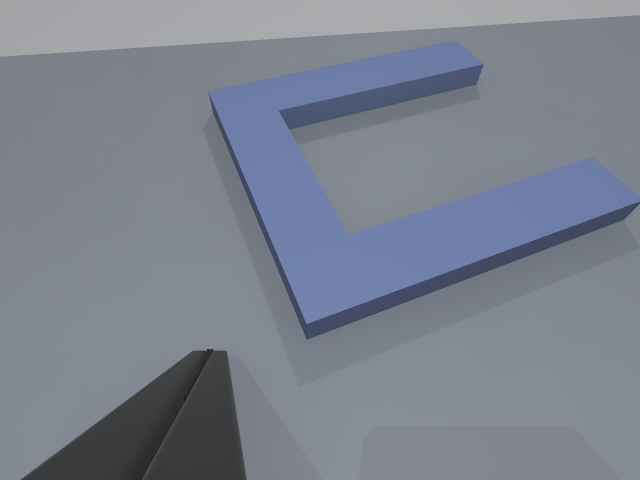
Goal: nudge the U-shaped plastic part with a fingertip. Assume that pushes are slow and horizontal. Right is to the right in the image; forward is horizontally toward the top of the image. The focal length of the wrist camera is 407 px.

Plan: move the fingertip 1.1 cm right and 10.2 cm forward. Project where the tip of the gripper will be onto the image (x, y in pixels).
[269, 148]

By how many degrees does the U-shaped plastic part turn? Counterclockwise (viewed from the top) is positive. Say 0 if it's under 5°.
-11
